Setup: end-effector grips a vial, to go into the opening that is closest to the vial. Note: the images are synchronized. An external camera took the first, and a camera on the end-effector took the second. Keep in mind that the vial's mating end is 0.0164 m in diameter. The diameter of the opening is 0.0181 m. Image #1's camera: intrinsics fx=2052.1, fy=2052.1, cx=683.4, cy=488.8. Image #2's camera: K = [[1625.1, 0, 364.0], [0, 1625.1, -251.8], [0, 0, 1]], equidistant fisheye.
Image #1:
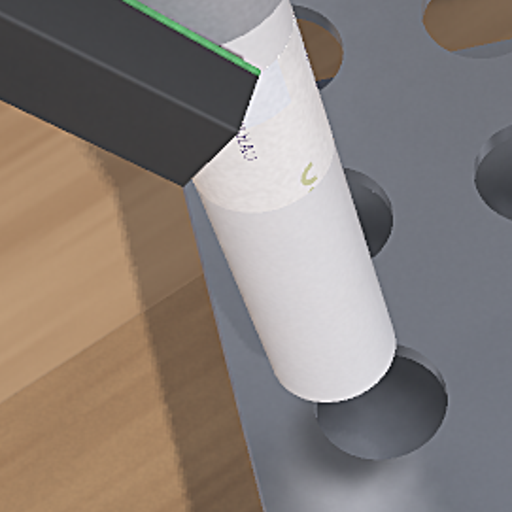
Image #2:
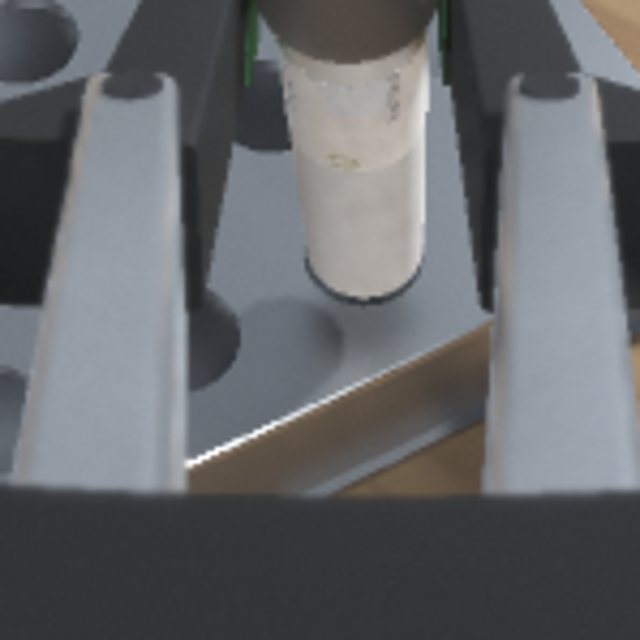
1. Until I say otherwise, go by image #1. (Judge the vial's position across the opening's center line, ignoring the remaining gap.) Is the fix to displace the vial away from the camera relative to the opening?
No
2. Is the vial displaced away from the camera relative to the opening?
Yes
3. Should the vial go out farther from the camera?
No
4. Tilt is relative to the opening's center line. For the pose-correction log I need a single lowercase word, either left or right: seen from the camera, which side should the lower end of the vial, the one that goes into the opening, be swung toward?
left
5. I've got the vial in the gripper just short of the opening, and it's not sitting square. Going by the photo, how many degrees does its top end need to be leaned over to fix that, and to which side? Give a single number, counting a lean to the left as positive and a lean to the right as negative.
-5°
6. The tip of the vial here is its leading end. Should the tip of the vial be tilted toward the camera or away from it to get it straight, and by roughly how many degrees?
Away from the camera, 4°
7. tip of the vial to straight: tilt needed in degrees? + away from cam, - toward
+4°
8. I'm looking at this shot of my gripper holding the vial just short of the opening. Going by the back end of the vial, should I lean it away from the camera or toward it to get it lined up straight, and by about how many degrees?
Toward the camera, 4°
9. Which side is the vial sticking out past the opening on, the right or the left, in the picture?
left
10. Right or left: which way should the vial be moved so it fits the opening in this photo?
right
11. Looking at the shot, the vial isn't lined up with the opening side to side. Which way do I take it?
Right
